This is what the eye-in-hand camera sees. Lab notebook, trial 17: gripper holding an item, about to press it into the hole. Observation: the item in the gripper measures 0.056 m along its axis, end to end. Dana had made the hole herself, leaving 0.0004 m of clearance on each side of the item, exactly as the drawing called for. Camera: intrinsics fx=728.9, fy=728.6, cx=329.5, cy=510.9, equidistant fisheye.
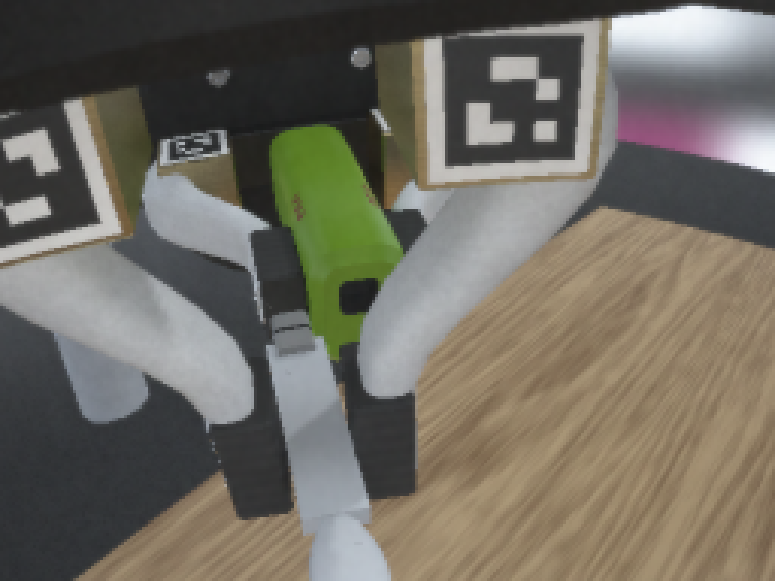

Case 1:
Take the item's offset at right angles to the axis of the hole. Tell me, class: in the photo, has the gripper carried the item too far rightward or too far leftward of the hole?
It has carried it too far leftward.
